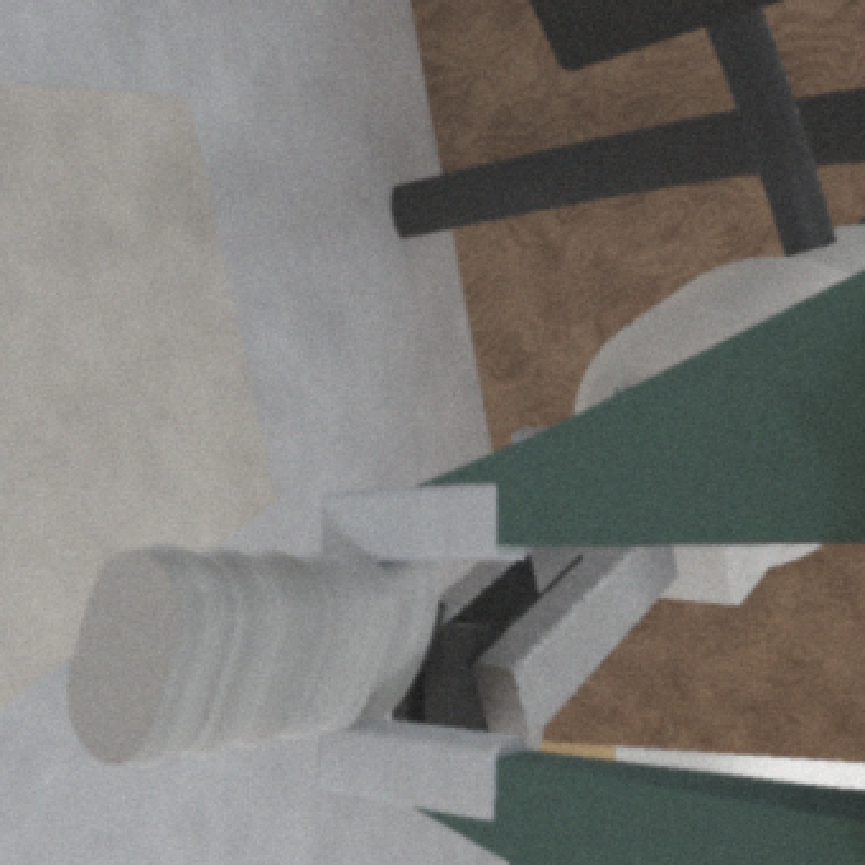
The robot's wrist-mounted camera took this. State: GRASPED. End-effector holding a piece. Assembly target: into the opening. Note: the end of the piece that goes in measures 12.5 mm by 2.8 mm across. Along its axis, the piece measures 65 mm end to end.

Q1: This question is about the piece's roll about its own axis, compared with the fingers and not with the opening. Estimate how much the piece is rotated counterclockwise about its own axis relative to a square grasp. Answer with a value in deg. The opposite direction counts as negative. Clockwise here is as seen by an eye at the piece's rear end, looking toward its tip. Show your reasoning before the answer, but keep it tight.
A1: Across its tip, its midline runs from (415, 667) to (441, 602)
Square in the fingers, that would run from (428, 671) to (428, 599)
So it's rolled about 23° clockwise
So: -23
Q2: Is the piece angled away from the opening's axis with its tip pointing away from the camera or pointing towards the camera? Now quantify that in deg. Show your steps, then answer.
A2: Tip at (428, 635)
50 mm back along its center line: (215, 650)
If it were straight, that would be at (215, 650)
The difference has a component of 0.0 px away from the camera
At about 5.86 px/mm, that's 0.0 / 5.86 = 0.0 mm
Its rear end leans asin(0.0 / 50) = 0° that way
So: 0 deg
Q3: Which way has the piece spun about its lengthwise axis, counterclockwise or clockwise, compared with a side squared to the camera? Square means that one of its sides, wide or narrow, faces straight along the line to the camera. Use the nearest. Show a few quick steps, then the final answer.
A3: Across its tip, its midline runs from (415, 667) to (441, 602)
Square to the camera, that would run from (431, 671) to (425, 599)
So it's rolled about 29° clockwise
So: clockwise
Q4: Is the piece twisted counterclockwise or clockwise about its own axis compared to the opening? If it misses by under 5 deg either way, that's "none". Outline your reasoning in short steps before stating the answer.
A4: Across its tip, its midline runs from (415, 667) to (441, 602)
Matched to the opening, that would run from (428, 671) to (428, 599)
So it's rolled about 23° clockwise
So: clockwise
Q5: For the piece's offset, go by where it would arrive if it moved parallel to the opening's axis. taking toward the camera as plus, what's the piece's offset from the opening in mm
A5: +5.6 mm
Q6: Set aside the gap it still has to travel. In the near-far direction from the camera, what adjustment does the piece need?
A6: Move it farther from the camera.
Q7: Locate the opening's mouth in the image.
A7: (415, 685)
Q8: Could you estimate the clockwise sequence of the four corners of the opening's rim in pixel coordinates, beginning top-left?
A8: (405, 645), (425, 646), (424, 726), (405, 724)
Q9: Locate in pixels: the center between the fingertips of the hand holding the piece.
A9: (338, 638)
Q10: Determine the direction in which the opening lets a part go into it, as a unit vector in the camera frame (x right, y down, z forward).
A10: [0.65, 0.02, 0.76]
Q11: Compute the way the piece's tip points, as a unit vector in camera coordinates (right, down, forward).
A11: [0.65, 0.02, 0.76]
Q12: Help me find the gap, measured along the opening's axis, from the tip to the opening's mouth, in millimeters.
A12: 2.9
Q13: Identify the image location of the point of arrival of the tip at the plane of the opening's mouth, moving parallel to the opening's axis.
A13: (437, 634)
